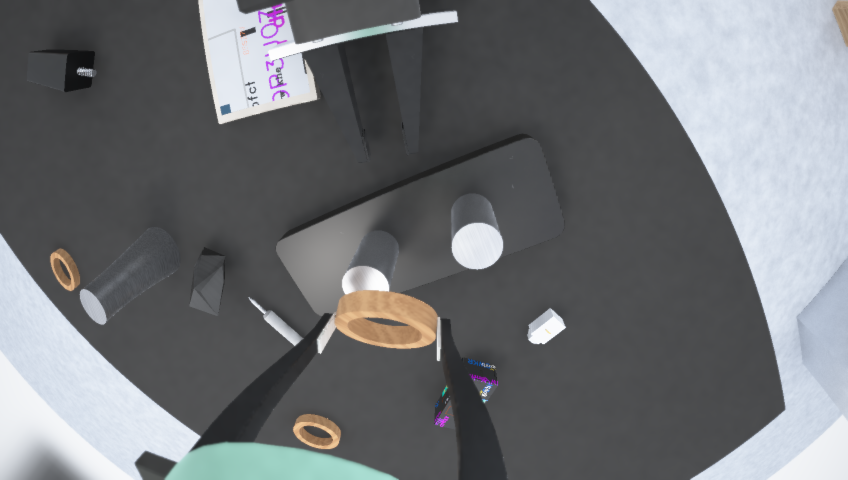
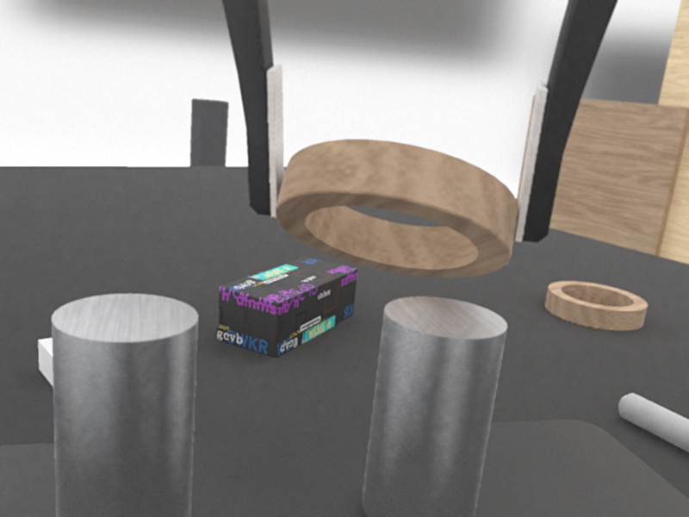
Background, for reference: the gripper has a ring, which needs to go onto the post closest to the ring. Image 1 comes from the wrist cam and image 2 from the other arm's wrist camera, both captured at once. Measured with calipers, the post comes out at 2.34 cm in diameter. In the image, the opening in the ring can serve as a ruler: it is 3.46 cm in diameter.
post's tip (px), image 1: (365, 286)
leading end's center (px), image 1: (387, 312)
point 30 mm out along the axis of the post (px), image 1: (351, 324)
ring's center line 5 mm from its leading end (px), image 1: (386, 322)
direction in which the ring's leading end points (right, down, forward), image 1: [0.10, -0.82, 0.56]
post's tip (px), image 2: (445, 316)
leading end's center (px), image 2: (390, 240)
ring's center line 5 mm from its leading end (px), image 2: (394, 217)
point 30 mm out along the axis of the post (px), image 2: (467, 158)
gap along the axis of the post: 0.0119 m
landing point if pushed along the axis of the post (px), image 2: (383, 297)
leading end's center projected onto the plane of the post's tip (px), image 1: (391, 298)
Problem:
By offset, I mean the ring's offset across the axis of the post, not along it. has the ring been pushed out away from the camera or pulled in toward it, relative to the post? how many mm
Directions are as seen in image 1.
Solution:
pushed out away from the camera, 2.1 mm
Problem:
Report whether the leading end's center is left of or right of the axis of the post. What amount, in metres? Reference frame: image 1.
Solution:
right, 0.0138 m
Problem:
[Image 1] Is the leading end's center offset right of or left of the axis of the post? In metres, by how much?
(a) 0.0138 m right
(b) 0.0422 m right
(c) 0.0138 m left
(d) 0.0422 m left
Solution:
a
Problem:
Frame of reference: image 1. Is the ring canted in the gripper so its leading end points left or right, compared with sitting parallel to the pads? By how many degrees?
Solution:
right, 4°
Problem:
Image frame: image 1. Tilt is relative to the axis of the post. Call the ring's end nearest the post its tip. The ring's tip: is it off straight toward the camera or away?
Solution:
Toward, by 30°.
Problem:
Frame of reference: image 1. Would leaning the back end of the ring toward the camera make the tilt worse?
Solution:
No
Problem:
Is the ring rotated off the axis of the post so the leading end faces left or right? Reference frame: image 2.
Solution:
left
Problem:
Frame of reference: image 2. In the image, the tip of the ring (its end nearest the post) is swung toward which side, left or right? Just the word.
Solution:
left
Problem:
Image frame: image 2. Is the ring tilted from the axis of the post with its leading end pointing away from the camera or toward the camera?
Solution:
toward
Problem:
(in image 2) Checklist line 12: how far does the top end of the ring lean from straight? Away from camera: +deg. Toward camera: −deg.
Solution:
30°
